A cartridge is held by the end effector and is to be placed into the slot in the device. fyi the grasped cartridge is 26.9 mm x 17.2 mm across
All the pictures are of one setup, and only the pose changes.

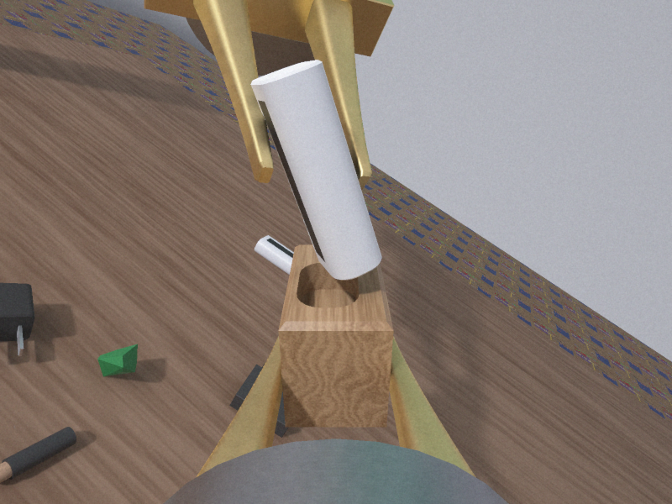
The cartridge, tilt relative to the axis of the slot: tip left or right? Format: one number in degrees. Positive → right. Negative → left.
18

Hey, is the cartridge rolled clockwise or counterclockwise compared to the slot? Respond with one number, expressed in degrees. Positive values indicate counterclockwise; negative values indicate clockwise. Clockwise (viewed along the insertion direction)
21
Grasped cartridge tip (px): (349, 259)
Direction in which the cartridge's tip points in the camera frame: [0.30, 0.84, 0.44]
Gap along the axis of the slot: 8.6 mm

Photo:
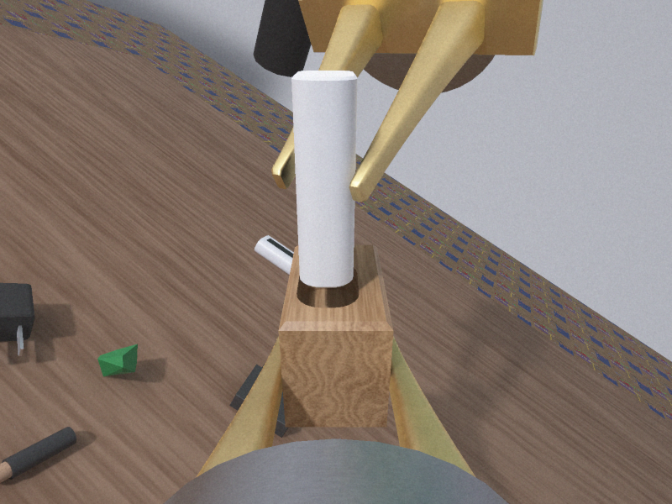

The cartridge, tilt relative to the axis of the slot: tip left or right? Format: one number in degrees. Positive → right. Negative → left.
0

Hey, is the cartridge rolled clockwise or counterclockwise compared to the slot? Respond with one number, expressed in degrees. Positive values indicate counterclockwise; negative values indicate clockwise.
0
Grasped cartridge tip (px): (326, 268)
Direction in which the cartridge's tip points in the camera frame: [0.00, 0.90, 0.44]
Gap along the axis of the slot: 5.0 mm

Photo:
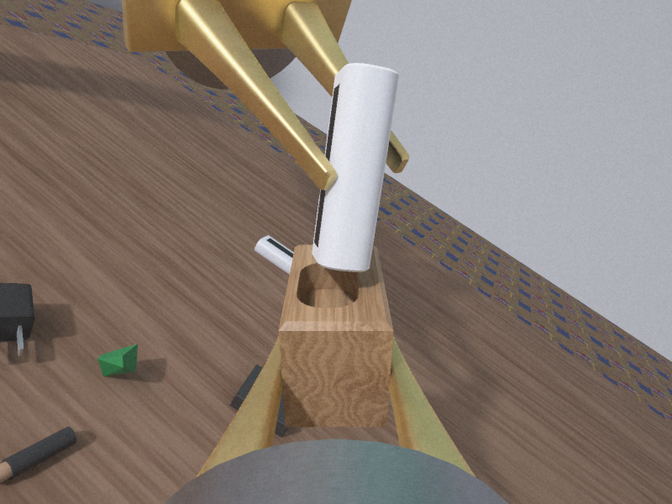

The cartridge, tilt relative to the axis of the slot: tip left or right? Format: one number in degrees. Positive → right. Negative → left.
-8

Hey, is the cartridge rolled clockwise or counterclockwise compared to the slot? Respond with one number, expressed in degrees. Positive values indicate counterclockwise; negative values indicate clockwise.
9
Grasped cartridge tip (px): (339, 262)
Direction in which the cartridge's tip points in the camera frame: [-0.14, 0.97, 0.18]
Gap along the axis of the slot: 6.4 mm

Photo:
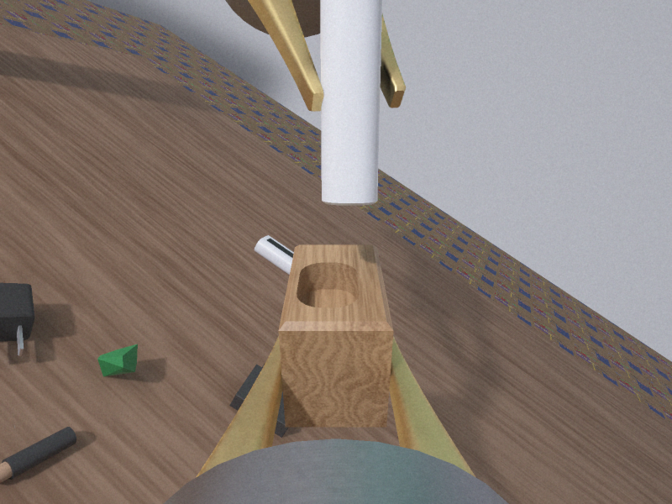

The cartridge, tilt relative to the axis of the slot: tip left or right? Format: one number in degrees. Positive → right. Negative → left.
0

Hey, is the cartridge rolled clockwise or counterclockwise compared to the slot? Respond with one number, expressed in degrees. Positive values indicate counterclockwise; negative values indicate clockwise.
-3
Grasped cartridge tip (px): (349, 200)
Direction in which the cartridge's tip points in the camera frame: [0.00, 0.97, 0.24]
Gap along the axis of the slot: 27.3 mm

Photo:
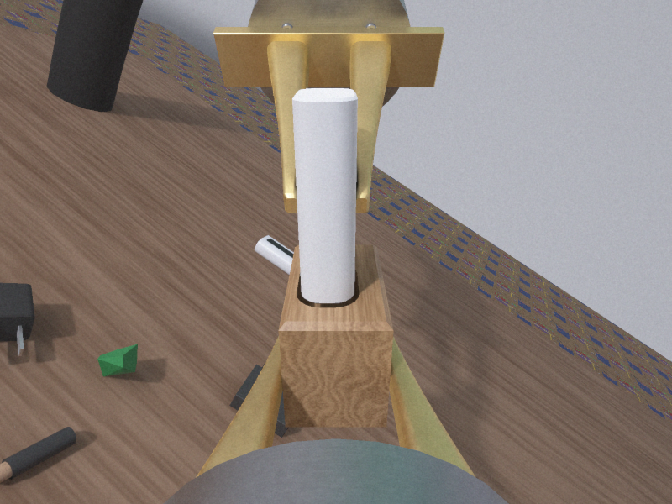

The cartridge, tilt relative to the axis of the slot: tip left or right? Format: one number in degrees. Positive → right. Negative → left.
0

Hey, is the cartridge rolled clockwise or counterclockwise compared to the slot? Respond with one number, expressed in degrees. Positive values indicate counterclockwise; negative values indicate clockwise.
0
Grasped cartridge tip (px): (328, 283)
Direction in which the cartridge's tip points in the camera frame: [0.00, 0.90, 0.44]
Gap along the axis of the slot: 0.2 mm

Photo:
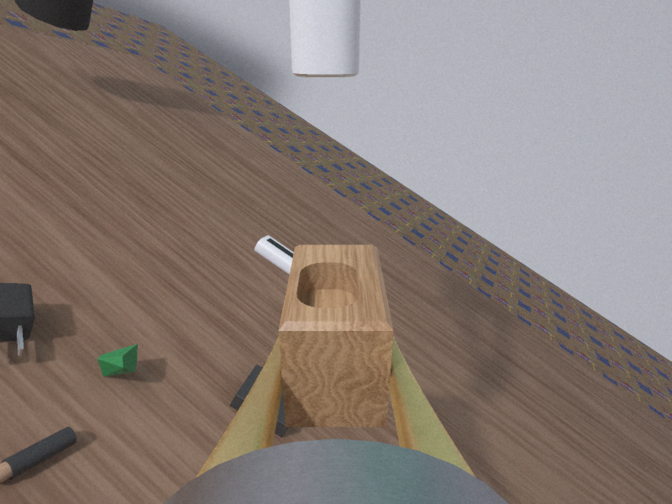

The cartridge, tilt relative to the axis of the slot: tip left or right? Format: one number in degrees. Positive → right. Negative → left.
0

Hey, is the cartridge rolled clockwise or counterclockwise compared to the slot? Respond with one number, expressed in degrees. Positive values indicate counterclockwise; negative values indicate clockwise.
0
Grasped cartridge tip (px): (326, 73)
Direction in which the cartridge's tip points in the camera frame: [0.00, 0.90, 0.44]
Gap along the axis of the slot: 65.6 mm

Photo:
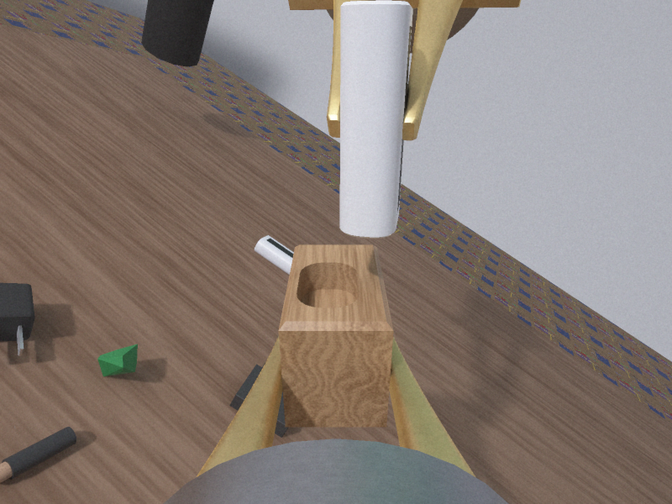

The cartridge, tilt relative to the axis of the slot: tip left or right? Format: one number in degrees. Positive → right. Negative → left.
0

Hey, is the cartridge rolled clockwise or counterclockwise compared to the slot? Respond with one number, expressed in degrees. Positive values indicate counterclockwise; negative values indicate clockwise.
-11
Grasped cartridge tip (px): (370, 221)
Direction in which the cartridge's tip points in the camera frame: [0.00, 0.90, 0.44]
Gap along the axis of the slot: 21.4 mm

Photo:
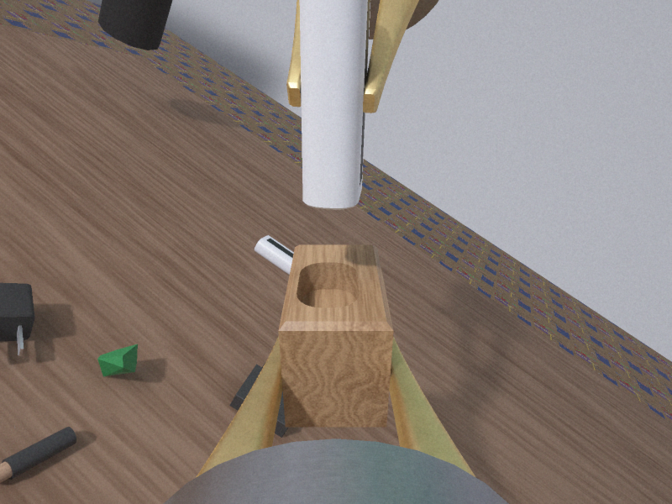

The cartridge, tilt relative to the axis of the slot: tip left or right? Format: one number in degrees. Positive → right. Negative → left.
-1

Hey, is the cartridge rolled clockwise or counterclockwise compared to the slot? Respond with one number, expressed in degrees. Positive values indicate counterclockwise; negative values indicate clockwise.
-8
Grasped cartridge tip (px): (333, 195)
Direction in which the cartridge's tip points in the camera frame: [-0.02, 0.90, 0.44]
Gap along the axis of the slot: 28.7 mm
